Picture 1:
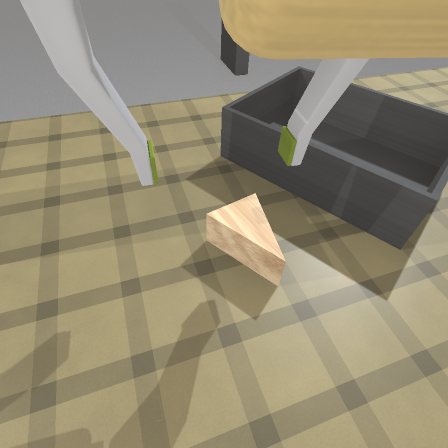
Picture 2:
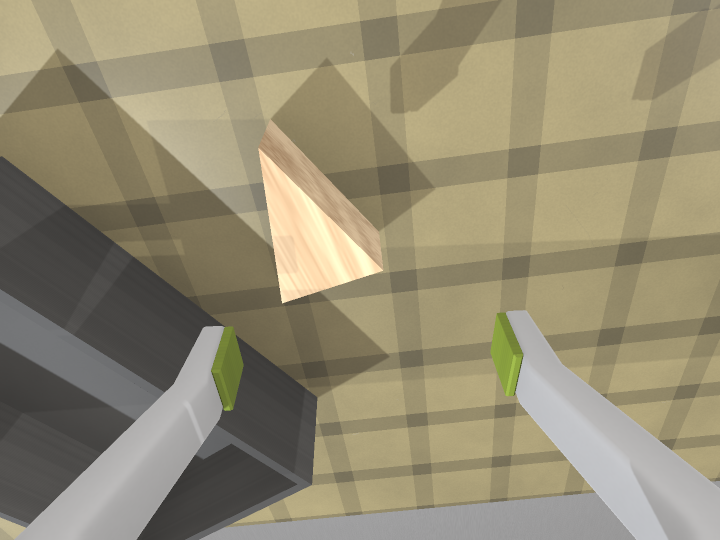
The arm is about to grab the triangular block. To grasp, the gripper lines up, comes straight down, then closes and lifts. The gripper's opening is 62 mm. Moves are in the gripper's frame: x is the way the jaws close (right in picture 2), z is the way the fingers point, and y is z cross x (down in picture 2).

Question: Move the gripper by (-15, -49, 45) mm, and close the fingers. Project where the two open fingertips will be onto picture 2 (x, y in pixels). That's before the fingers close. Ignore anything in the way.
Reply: (176, 91) and (412, 79)

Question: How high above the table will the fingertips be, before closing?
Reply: 18 mm

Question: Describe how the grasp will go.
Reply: The fingers miss it, and close on air.

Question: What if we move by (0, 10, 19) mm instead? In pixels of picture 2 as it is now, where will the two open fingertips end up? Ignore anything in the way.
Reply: (258, 324) and (471, 313)

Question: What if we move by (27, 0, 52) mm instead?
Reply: (347, 231) and (532, 222)
